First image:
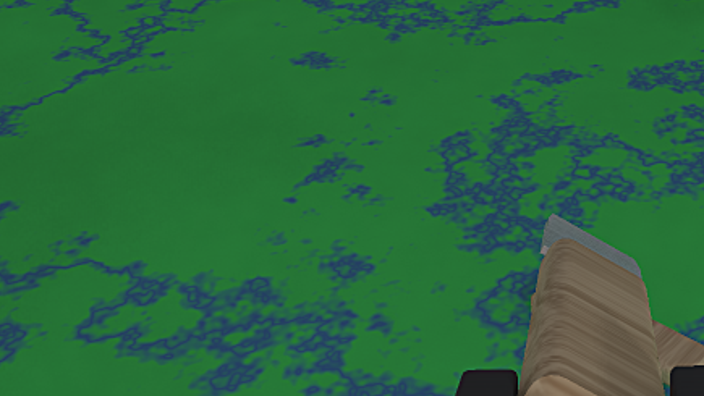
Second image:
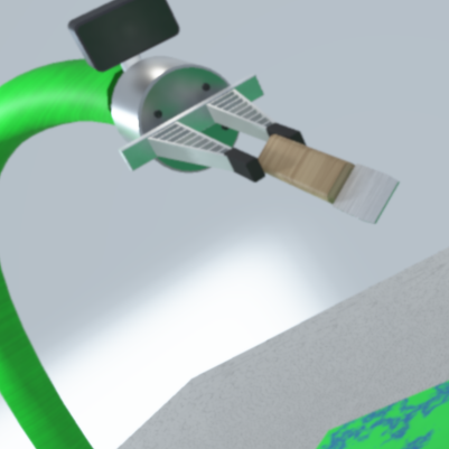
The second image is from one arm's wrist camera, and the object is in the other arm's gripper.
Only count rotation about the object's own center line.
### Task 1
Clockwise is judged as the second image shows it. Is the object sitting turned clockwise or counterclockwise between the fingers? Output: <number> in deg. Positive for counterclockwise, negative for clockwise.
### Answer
30

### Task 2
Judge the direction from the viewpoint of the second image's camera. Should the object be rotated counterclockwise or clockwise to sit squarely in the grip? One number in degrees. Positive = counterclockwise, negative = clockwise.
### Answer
-30

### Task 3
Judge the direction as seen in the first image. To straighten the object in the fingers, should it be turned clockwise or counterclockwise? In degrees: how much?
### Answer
counterclockwise, 30°

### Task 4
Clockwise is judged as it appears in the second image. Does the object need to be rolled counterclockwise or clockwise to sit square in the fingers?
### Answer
clockwise
